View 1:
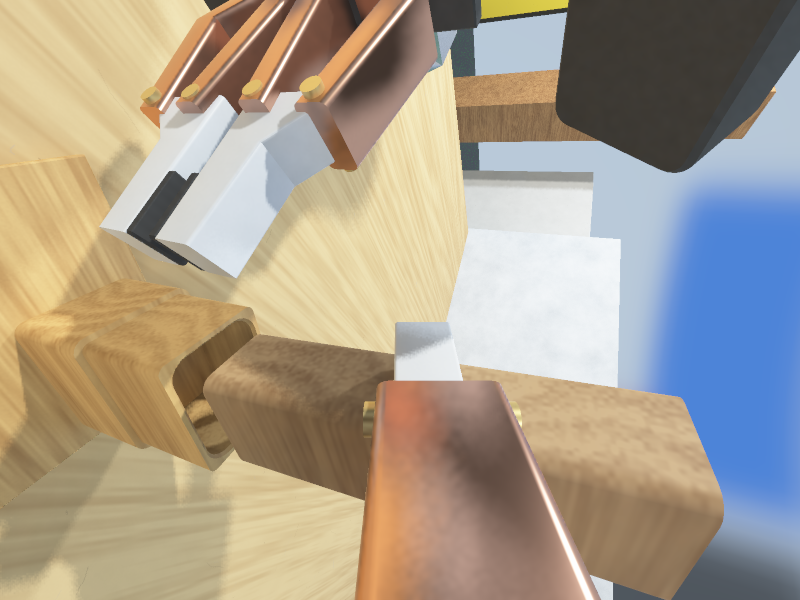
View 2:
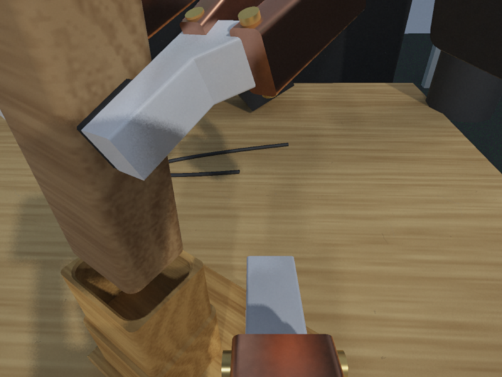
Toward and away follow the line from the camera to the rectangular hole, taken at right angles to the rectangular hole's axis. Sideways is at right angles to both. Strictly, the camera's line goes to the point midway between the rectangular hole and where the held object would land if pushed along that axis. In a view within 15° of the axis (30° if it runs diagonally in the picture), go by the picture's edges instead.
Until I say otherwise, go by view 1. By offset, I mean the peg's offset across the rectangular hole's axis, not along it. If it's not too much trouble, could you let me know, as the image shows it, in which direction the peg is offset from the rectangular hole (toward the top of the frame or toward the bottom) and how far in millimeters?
Toward the bottom of the frame, 0.8 mm
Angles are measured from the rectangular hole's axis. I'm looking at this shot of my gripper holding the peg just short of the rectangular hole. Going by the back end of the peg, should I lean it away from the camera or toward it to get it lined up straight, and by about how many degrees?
Away from the camera, 2.8°
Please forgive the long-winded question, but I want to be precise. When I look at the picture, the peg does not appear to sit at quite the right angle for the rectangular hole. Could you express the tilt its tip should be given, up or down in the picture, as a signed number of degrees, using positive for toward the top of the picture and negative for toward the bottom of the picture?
+2.6°
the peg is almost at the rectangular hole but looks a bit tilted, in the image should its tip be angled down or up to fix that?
its tip should be angled up.
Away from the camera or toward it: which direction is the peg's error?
Toward the camera.
